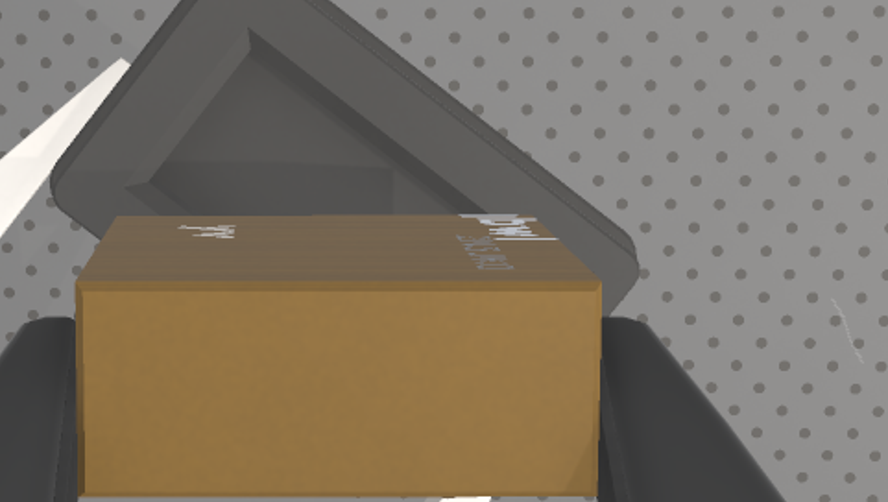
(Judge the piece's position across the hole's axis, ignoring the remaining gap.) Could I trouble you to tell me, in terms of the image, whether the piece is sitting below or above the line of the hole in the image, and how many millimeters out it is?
Below, 2.8 mm
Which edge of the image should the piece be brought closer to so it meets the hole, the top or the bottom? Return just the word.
top
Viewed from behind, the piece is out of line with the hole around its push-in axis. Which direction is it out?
Counterclockwise
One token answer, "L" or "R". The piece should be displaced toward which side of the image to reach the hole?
R
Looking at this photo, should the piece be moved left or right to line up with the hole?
It should be moved right.
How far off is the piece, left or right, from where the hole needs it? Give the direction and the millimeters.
3.4 mm left
